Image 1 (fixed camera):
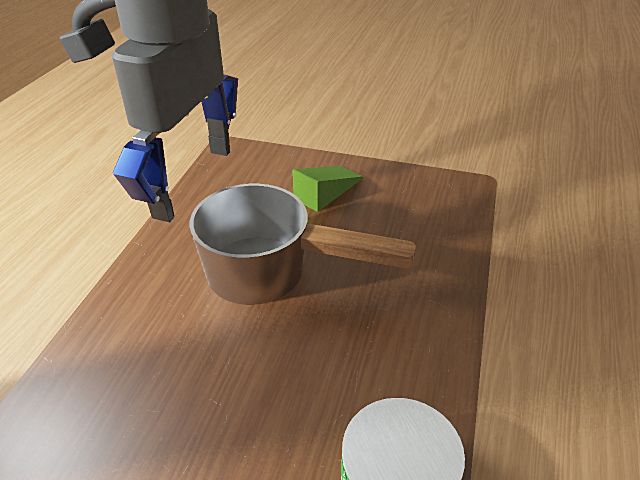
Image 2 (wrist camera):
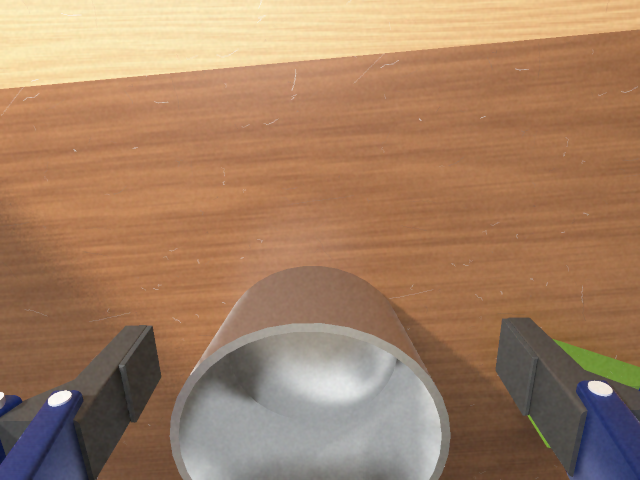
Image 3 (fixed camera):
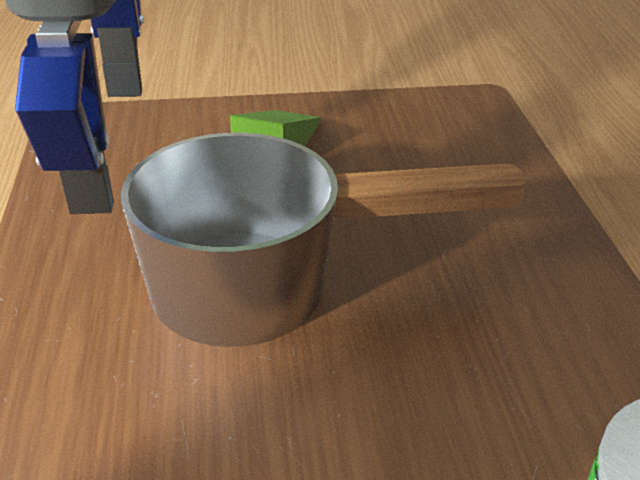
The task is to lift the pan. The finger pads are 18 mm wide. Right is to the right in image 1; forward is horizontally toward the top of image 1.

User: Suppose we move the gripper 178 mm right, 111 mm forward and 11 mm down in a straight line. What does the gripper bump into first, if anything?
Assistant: Nothing
